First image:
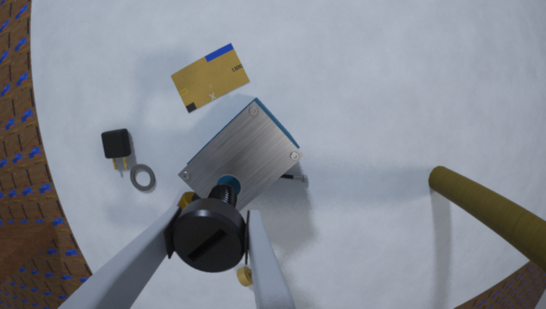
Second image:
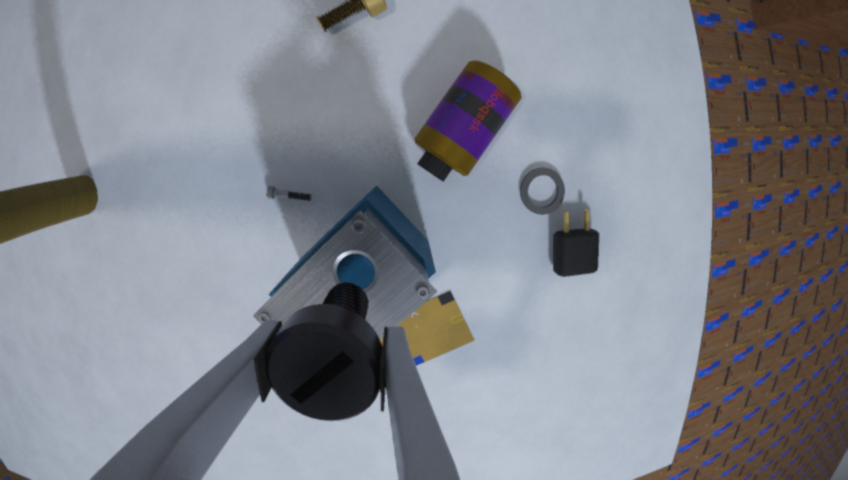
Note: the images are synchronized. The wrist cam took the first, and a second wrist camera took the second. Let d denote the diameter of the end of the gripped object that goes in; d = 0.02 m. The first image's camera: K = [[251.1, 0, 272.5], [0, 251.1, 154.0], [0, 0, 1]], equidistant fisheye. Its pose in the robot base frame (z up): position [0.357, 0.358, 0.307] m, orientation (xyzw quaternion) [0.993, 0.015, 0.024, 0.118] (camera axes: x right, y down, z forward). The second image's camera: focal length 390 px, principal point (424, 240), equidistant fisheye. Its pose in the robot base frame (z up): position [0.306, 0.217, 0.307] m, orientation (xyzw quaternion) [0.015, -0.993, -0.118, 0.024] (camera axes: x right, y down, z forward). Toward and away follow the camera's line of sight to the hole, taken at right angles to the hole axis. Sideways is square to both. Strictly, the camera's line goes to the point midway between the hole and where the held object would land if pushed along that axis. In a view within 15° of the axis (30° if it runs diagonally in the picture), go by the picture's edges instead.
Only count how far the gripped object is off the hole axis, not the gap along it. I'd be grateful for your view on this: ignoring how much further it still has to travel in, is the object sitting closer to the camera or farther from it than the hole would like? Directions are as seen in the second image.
farther
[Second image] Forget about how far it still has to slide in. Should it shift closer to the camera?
Yes
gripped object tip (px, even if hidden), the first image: (223, 195)
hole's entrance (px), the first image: (228, 187)
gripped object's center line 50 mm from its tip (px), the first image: (211, 231)
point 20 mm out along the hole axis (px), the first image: (225, 197)
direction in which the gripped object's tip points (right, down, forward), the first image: [-0.04, -0.23, 0.97]
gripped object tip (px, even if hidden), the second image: (347, 301)
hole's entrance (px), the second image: (355, 272)
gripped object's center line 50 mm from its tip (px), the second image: (328, 356)
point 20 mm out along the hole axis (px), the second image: (350, 286)
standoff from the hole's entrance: 28 mm
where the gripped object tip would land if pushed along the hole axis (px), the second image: (355, 281)
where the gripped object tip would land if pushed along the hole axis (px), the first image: (228, 182)
